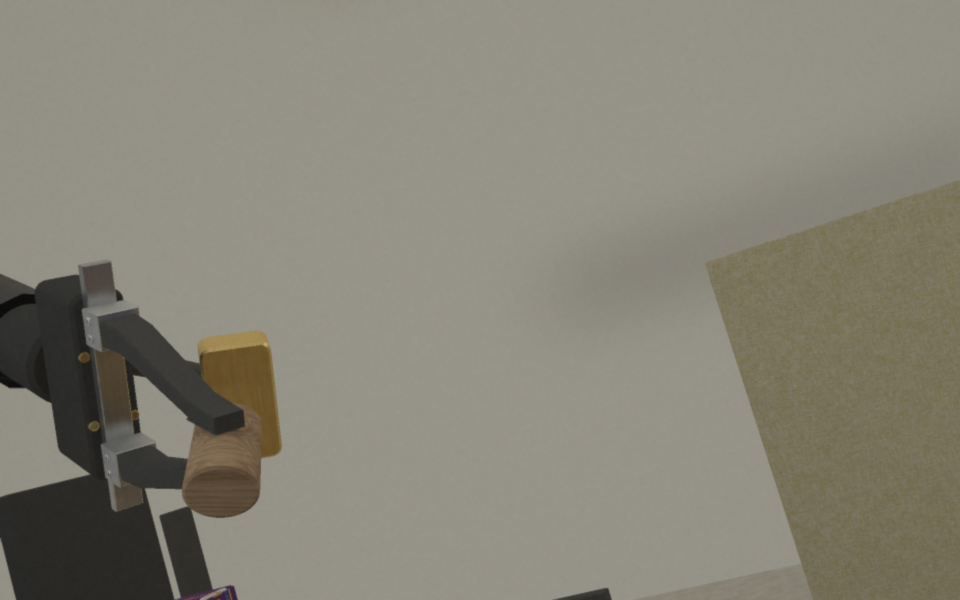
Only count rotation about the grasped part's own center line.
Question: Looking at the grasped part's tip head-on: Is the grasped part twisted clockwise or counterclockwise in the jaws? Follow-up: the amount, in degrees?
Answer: Clockwise, 7.4°
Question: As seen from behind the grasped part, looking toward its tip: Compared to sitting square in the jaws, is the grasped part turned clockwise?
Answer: No
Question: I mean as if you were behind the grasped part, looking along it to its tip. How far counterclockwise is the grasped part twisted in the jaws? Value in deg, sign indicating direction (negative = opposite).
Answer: +7.4
